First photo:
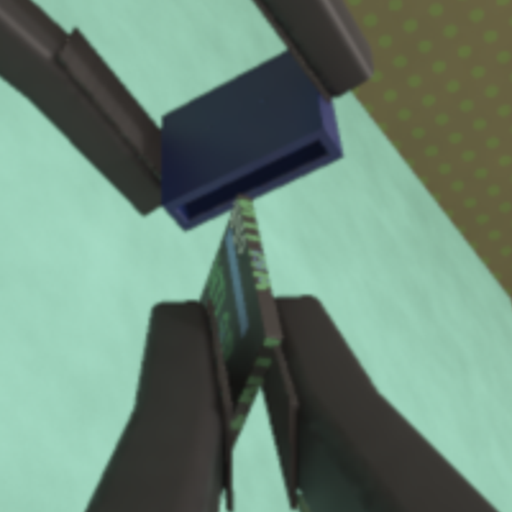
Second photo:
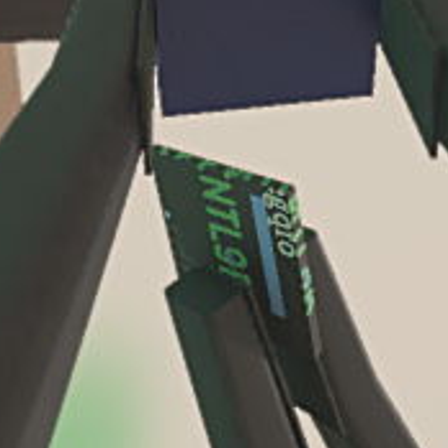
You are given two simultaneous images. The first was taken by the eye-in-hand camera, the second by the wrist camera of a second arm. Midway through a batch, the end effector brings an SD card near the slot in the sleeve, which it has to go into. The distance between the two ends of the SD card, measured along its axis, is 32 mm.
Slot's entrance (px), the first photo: [250, 182]
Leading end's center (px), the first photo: [219, 262]
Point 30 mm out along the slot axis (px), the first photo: [264, 328]
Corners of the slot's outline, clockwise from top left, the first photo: [176, 209], [318, 140], [328, 154], [187, 221]
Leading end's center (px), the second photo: [218, 166]
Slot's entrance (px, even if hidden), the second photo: [263, 89]
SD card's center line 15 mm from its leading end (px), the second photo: [234, 246]
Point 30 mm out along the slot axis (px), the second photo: [261, 240]
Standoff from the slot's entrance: 13.9 mm
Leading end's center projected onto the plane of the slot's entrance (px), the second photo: [217, 93]
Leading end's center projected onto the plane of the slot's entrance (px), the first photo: [216, 200]
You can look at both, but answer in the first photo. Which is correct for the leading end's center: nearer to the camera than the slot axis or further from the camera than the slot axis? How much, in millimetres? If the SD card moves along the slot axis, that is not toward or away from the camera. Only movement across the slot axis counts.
3.2 mm further
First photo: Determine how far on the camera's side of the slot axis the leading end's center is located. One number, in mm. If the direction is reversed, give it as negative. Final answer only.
-3.2
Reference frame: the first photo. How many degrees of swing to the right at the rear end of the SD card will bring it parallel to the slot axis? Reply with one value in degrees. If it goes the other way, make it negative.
-3
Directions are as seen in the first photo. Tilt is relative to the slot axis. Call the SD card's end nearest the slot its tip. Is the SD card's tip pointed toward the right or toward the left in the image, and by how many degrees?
Toward the left, 3°
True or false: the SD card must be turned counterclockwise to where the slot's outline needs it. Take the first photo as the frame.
False
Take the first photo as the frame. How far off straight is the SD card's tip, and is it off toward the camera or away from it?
10°, away from the camera
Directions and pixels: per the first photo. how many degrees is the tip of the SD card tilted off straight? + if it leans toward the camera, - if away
-10°
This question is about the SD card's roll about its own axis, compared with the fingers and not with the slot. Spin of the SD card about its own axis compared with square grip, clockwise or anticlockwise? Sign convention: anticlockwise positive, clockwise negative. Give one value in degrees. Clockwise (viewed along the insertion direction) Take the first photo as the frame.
-18
